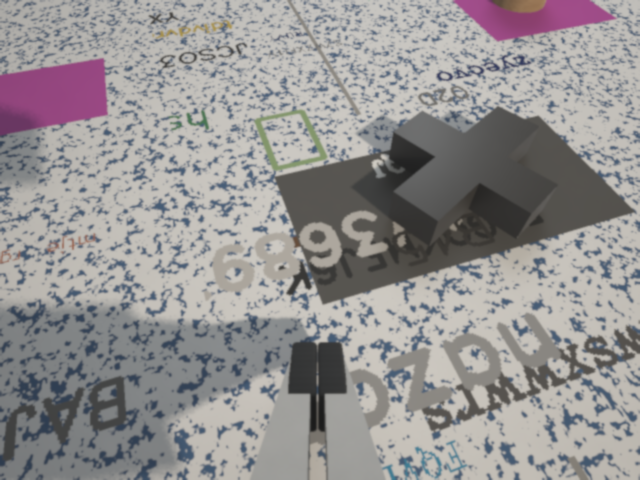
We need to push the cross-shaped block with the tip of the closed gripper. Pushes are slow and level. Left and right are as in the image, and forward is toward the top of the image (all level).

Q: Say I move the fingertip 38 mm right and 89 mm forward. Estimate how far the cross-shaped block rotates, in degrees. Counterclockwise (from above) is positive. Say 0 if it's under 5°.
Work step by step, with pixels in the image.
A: The push goes from (317, 357) to (405, 159).
In the image, it goes mostly up.
The center of mass is at (466, 170). Projected to the push's height, it's at (467, 166).
The push's line passes left of the center of mass.
Pushing up, left of the center of mass, turns it clockwise.
Answer: -27
